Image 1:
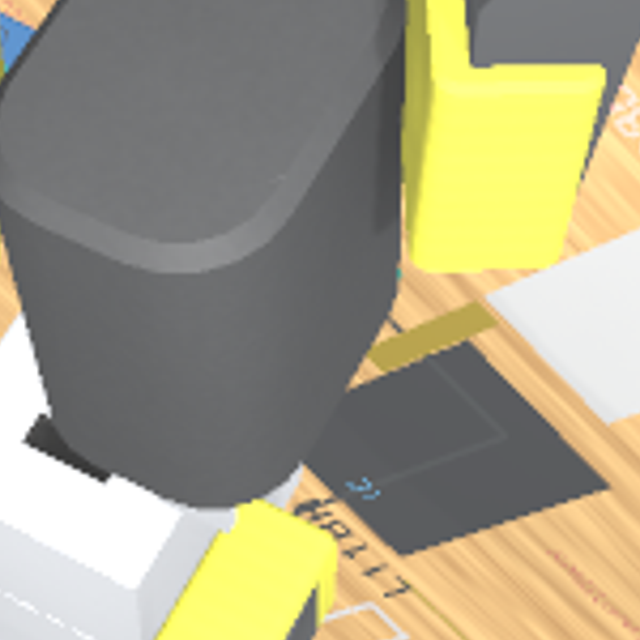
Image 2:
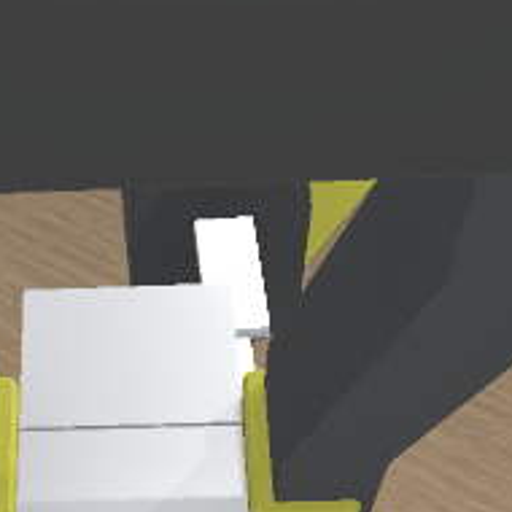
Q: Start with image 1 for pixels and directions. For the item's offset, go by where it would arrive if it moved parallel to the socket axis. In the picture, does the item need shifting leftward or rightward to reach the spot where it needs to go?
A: It needs shifting leftward.
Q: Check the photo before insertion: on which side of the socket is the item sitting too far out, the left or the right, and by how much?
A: The right, 9.5 mm
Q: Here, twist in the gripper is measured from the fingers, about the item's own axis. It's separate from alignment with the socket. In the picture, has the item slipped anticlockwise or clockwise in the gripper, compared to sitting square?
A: clockwise
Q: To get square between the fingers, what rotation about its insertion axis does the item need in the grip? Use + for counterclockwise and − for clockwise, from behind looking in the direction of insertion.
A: 30°
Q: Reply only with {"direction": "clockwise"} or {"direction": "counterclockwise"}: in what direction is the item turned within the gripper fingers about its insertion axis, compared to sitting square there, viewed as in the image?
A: {"direction": "clockwise"}
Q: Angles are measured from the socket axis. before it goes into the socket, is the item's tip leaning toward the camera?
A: yes
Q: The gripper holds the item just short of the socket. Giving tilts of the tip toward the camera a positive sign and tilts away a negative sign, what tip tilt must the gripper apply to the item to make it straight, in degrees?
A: -2°
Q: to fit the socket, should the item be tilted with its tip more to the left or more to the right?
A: left
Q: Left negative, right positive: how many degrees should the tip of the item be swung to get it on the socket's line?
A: -2°
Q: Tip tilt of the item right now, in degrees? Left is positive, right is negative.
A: -2°
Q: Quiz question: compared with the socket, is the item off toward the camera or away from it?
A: Toward it
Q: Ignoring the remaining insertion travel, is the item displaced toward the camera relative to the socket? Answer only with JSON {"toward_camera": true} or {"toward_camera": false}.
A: {"toward_camera": true}
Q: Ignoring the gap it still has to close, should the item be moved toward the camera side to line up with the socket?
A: No
